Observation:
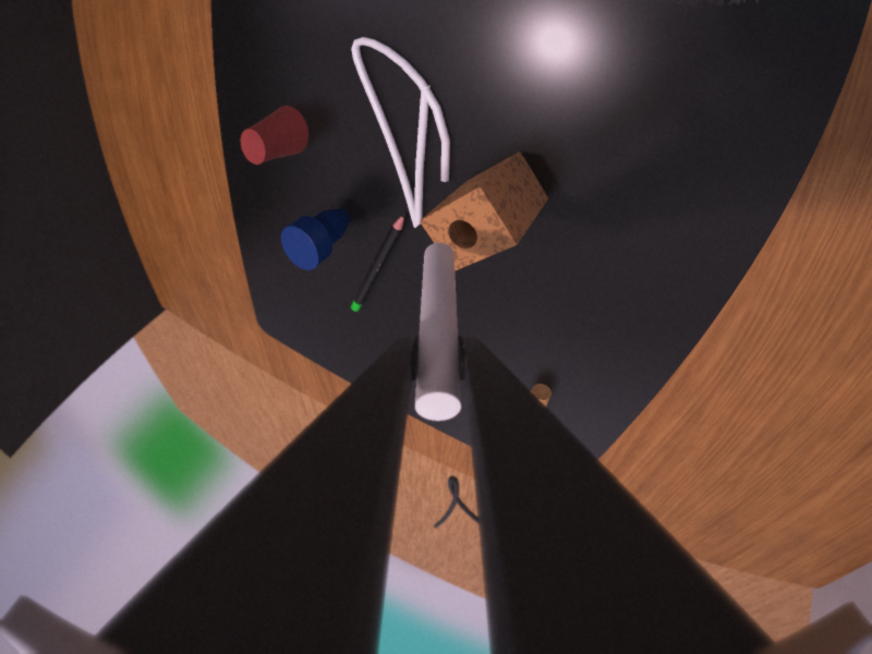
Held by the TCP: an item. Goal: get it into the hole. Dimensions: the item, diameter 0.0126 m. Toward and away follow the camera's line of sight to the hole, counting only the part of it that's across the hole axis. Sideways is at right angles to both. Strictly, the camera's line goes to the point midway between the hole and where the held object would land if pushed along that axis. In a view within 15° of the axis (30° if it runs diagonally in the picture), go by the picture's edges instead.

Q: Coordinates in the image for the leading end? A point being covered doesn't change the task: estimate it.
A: (439, 255)

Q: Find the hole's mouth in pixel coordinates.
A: (462, 234)

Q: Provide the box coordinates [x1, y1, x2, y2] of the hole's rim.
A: [448, 220, 477, 248]

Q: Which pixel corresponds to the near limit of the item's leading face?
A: (447, 244)

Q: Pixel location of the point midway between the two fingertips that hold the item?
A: (438, 345)

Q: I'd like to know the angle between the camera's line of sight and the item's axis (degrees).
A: 31.0°

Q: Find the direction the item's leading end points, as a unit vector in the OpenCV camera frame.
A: [0.00, -0.64, 0.77]

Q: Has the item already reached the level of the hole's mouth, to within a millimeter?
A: no

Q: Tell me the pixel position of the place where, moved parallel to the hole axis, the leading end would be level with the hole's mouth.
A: (456, 237)

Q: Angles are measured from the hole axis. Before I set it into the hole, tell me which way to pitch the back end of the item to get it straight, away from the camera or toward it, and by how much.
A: Away from the camera by 17.9°

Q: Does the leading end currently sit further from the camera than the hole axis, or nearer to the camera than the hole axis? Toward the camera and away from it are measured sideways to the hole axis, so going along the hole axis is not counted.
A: further

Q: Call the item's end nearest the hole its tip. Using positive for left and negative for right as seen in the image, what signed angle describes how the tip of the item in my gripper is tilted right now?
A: 20.5°
